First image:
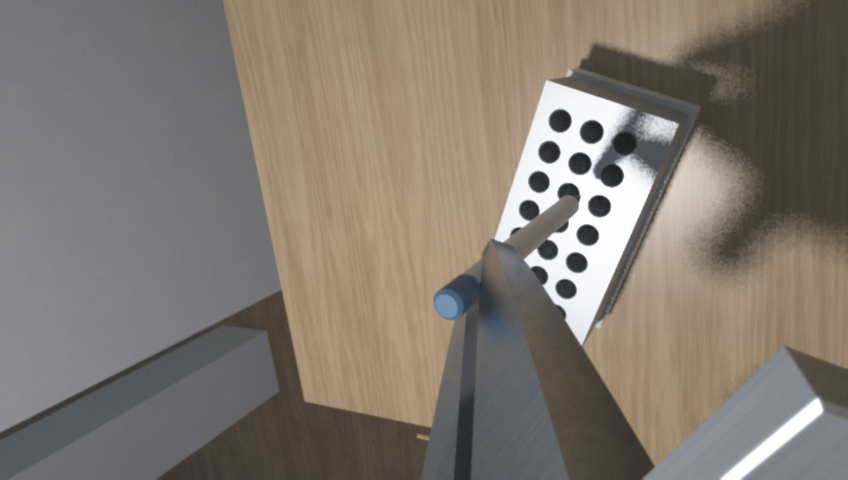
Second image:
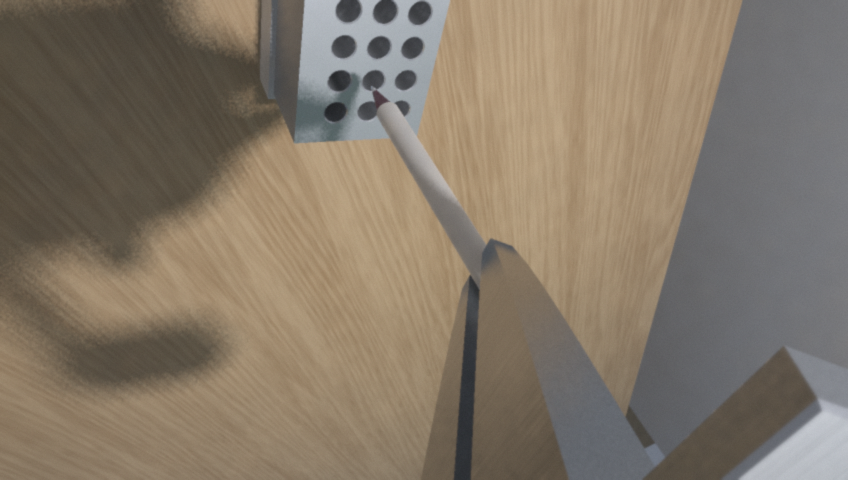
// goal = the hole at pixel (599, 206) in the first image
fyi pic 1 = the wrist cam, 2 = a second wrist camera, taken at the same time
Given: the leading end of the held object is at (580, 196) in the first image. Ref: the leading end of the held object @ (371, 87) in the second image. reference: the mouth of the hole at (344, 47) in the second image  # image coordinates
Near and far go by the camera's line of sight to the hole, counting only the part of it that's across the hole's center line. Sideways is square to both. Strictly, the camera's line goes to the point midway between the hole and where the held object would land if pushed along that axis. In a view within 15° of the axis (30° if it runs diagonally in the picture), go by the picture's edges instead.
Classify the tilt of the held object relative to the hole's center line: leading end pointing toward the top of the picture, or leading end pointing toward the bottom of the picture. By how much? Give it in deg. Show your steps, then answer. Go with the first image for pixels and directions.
Leading end at (580, 196)
50 mm back along its center line: (539, 229)
If it were straight, that would be at (539, 229)
The difference has a component of 0.0 px toward the top of the picture
At about 2.92 px/mm, that's 0.0 / 2.92 = 0.0 mm
Its rear end leans asin(0.0 / 50) = 0° that way
Final answer: 0 degrees

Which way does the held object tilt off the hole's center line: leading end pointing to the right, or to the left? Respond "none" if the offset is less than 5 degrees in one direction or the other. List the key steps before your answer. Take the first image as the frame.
Leading end at (580, 196)
50 mm back along its center line: (539, 229)
If it were straight, that would be at (539, 229)
The difference has a component of 0.0 px to the right
At about 2.99 px/mm, that's 0.0 / 2.99 = 0.0 mm
Its rear end leans asin(0.0 / 50) = 0° that way
Final answer: none

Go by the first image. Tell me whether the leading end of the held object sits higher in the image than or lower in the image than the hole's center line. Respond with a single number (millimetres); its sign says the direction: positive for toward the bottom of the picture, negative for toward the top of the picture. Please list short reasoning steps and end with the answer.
Leading end at (580, 196), hole at (599, 206)
Gap along the axis ≈ 17.0 mm
Pushed straight in, it lands at (591, 187)
Its miss has a component of 17.8 px toward the top of the picture
Scale that way ≈ 2.31 px/mm
Offset = 17.8 / 2.31 = 7.7 mm
Final answer: -7.7
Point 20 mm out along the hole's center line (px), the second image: (361, 75)
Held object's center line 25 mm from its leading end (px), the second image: (395, 126)
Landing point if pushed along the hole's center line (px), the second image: (357, 63)
